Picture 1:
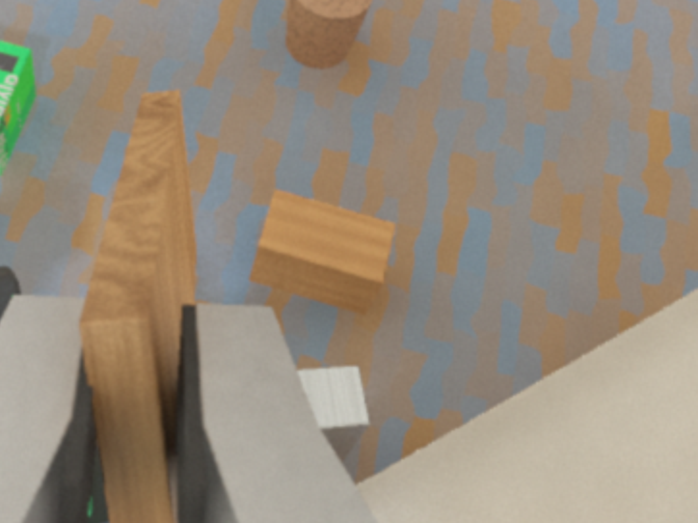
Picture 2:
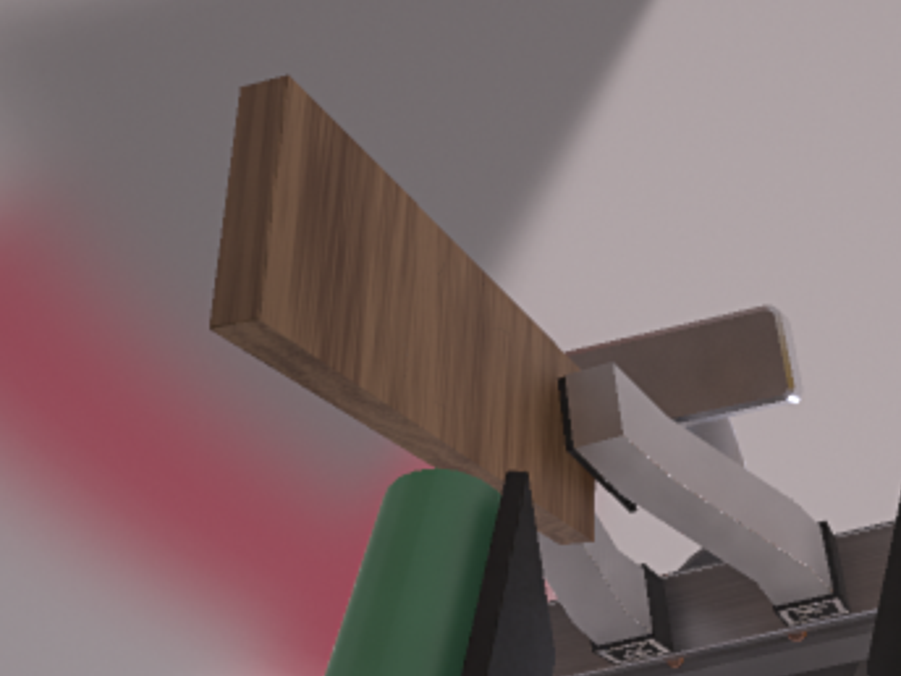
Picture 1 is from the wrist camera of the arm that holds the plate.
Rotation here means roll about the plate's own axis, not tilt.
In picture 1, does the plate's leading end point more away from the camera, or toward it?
away
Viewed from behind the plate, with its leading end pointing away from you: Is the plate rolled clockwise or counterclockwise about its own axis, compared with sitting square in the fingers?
counterclockwise
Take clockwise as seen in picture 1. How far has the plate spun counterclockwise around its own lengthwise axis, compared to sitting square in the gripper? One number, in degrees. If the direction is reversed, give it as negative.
9
